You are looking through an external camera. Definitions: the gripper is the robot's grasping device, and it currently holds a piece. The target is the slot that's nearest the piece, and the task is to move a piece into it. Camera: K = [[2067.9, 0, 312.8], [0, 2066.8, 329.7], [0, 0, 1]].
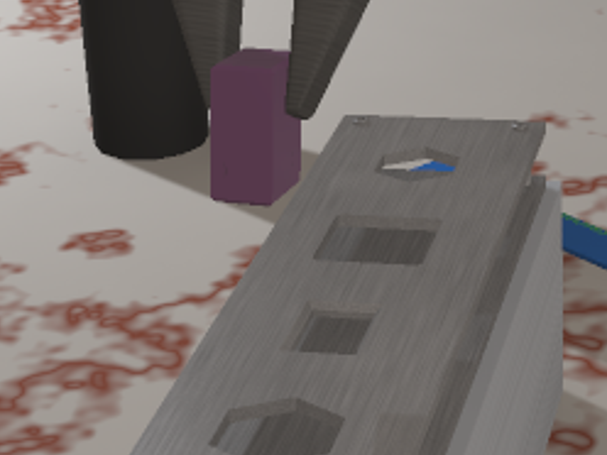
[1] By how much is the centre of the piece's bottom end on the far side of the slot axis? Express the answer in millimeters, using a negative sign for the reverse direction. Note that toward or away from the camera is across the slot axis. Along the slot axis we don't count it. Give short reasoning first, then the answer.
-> Leading end at (256, 193), slot at (332, 326)
Gap along the axis ≈ 29.5 mm
Pushed straight in, it lands at (266, 322)
Its miss has a component of 8.5 px to the far side
Scale that way ≈ 2.16 px/mm
Offset = 8.5 / 2.16 = 3.9 mm
Final answer: 3.9

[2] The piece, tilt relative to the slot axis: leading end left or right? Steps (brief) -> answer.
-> Leading end at (256, 193)
20 mm back along its center line: (257, 96)
If it were straight, that would be at (249, 100)
The difference has a component of 8.1 px right
At about 5.03 px/mm, that's 8.1 / 5.03 = 1.6 mm
Its back end leans asin(1.6 / 20) = 5° that way, so its leading end points left
Final answer: left

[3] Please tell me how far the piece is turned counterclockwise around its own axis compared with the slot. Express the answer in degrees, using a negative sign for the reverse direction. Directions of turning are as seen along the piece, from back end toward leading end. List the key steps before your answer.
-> Across its leading end, its midline runs from (230, 190) to (282, 195)
Matched to the slot, that would run from (229, 190) to (282, 195)
So it's rolled about 2° clockwise
Final answer: -2

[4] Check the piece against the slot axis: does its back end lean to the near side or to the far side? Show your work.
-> Leading end at (256, 193)
20 mm back along its center line: (257, 96)
If it were straight, that would be at (249, 100)
The difference has a component of 4.9 px to the far side
At about 1.77 px/mm, that's 4.9 / 1.77 = 2.8 mm
Its back end leans asin(2.8 / 20) = 8° that way, so its leading end points to the near side
Final answer: far side

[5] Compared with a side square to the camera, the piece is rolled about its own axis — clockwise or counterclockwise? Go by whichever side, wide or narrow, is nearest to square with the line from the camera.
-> clockwise

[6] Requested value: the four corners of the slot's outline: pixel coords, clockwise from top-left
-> (312, 303), (375, 306), (353, 351), (288, 347)
